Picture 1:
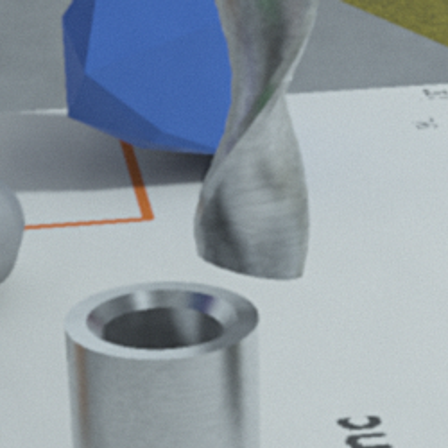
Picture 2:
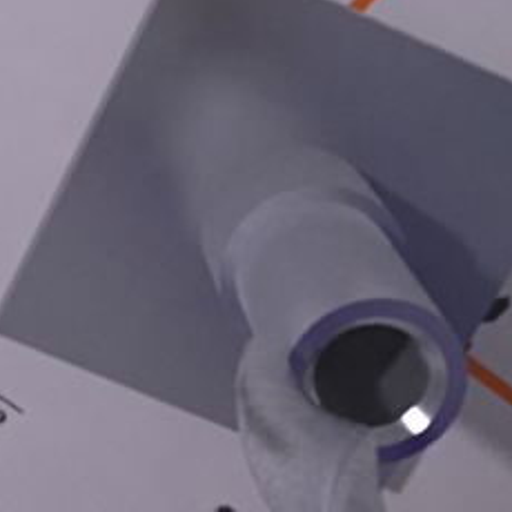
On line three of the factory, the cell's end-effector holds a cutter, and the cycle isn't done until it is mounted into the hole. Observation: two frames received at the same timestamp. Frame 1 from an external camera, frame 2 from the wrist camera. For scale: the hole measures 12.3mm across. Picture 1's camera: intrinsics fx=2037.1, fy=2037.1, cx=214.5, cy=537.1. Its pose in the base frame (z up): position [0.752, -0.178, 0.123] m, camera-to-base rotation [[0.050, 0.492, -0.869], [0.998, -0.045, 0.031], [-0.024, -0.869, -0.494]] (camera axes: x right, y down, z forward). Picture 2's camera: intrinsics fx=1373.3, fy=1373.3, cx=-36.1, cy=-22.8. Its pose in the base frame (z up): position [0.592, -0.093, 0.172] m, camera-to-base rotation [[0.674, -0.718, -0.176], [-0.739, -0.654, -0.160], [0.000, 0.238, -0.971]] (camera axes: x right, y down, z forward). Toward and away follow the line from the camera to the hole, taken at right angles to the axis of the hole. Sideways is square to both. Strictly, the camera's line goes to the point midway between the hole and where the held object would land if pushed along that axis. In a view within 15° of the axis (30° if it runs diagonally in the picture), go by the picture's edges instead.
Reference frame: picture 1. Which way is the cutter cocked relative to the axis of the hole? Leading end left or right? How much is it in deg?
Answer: left, 3°
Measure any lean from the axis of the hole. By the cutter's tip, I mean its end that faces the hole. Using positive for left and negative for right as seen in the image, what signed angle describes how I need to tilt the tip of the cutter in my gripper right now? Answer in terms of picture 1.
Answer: -3°
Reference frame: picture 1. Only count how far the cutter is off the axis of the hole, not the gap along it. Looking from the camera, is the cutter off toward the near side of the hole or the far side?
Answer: Far side
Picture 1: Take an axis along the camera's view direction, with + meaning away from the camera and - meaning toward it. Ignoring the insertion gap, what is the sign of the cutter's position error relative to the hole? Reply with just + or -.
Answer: +
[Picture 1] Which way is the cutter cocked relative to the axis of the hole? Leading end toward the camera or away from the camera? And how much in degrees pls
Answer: away, 6°
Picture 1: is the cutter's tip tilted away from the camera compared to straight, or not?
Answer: yes
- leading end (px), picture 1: (249,263)
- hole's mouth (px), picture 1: (161,318)
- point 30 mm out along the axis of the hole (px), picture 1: (149,19)
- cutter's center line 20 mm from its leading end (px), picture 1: (259,78)
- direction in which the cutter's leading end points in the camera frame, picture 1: [-0.04, 0.81, 0.58]
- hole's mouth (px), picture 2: (375,383)
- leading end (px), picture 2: (271,387)
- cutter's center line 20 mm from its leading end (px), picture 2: (328,482)
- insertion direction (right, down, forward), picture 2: [0.00, -0.24, 0.97]
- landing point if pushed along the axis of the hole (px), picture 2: (265,373)
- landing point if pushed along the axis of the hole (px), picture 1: (249,288)
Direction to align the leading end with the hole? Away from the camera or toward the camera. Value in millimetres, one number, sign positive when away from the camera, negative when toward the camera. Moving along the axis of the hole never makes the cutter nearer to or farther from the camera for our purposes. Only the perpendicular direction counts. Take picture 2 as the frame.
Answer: +6.1
